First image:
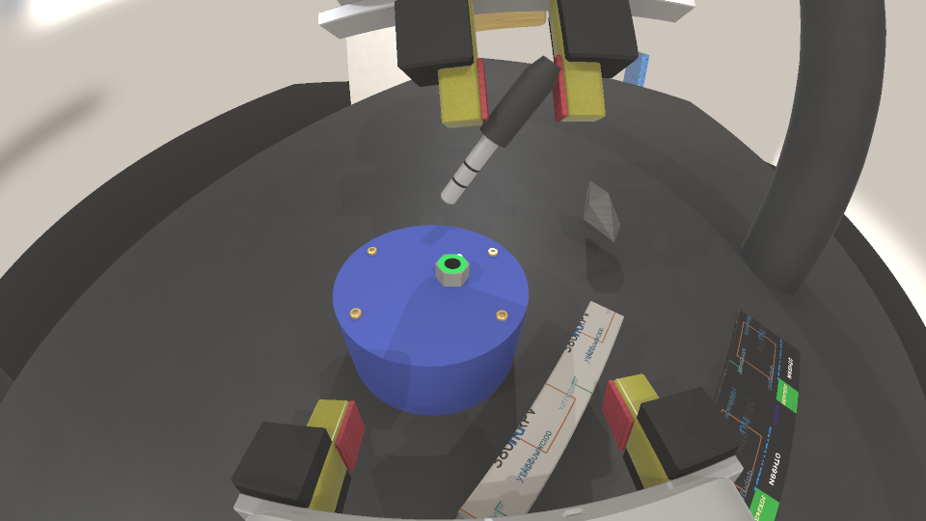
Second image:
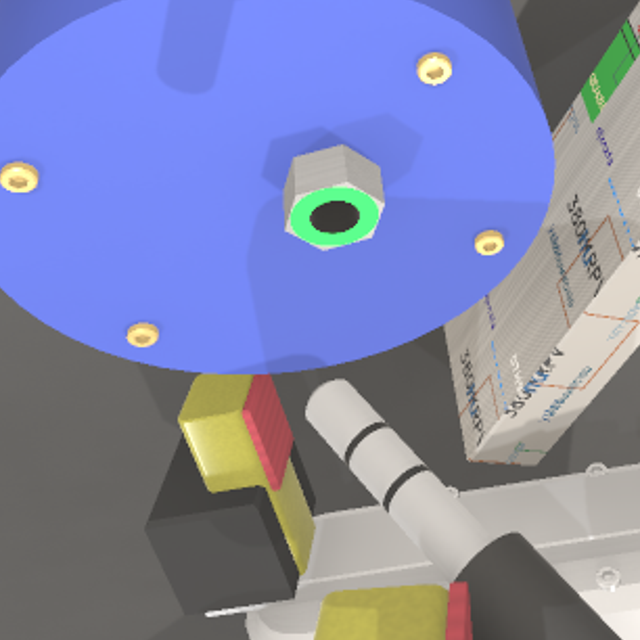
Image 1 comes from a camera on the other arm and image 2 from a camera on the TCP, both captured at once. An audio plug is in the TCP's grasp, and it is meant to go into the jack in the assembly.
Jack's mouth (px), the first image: [452, 263]
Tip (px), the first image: [446, 200]
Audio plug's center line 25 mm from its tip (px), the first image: [484, 148]
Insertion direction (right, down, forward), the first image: [-0.04, 0.76, 0.65]
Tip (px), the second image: [323, 396]
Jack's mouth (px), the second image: [334, 217]
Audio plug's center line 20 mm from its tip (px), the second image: [425, 509]
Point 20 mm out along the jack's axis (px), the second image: [345, 333]
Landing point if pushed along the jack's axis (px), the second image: [311, 213]
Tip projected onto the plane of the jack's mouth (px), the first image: [445, 260]

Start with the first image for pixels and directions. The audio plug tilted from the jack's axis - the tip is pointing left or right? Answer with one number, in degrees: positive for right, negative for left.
-31

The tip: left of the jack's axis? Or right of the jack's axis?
Left

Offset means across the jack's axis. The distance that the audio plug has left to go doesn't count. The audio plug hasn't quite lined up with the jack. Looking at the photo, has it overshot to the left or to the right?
It has overshot to the left.

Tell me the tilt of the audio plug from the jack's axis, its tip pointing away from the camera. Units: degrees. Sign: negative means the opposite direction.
1

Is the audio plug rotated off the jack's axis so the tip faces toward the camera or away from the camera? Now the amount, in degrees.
1 degree away

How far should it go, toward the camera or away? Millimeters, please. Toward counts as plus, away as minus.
+2.1 mm

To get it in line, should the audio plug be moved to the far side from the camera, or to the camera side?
To the camera side, 2.1 mm.
